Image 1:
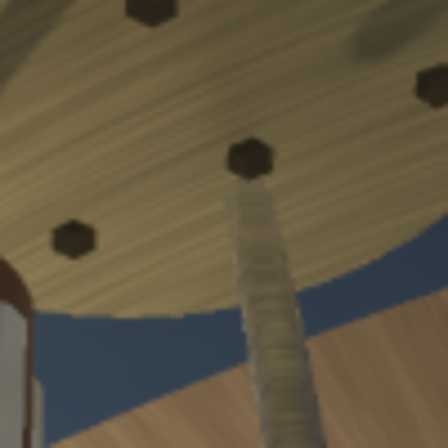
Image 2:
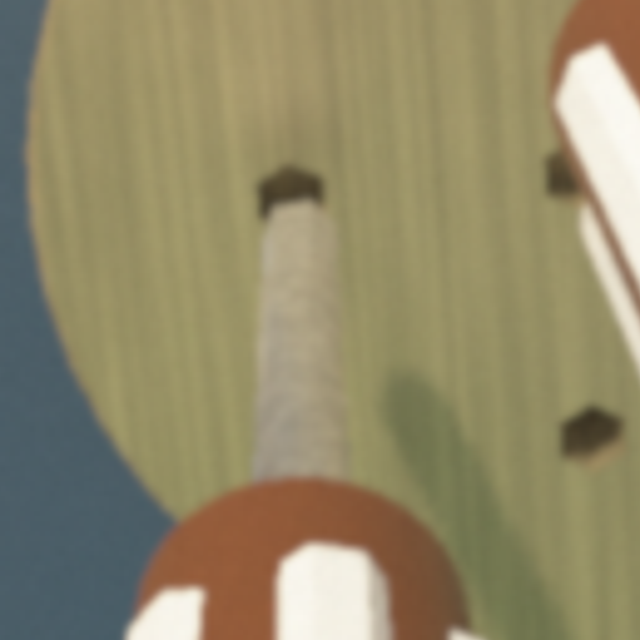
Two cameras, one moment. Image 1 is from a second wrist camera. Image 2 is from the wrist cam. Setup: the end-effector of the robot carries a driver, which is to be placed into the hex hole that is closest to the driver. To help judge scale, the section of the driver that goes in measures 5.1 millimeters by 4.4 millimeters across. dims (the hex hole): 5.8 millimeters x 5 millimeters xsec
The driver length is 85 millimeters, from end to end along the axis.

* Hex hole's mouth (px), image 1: [250, 159]
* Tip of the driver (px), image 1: [248, 197]
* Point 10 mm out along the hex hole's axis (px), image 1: [263, 203]
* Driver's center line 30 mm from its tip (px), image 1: [284, 383]
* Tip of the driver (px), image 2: [299, 230]
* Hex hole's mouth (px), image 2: [291, 199]
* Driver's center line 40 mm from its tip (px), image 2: [302, 549]
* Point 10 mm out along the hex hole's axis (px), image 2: [295, 257]
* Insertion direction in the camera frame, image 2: [-0.01, -0.26, 0.97]
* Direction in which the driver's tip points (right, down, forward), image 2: [0.02, -0.24, 0.97]
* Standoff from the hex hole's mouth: 8 mm
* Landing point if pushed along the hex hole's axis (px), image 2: [296, 183]
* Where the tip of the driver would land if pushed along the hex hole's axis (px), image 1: [238, 160]
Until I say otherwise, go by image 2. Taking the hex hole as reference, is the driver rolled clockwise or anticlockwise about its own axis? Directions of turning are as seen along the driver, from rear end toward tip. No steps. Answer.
Clockwise
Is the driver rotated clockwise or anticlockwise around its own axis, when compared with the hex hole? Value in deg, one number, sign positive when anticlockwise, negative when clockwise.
-22.1
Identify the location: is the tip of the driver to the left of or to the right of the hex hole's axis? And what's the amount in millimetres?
0 mm
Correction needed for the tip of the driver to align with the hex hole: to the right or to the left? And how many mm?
0 mm
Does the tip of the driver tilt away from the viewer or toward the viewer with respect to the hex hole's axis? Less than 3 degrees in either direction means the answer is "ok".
ok
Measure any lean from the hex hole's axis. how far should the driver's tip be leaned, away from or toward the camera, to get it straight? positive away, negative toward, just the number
-1.6°
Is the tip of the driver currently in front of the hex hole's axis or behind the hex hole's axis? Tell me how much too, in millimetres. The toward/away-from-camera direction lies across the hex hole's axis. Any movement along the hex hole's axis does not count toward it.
In front, 1 mm
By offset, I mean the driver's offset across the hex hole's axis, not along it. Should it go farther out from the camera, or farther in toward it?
Farther out from the camera, 1 mm.
